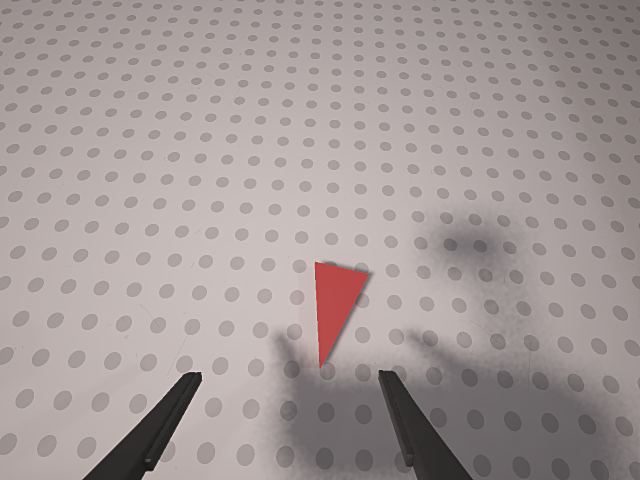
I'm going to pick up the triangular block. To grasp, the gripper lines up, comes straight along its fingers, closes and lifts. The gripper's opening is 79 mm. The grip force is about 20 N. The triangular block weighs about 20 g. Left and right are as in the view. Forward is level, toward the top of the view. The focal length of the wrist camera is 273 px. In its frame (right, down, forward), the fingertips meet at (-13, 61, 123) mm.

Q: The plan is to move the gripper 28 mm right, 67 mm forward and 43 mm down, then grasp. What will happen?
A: The fingers miss it, and close on air.

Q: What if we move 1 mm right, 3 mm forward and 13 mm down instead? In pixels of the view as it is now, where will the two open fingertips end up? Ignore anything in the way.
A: (214, 367) and (373, 365)

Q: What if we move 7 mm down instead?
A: (207, 374) and (375, 372)

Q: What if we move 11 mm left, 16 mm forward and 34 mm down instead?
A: (209, 339) and (344, 338)
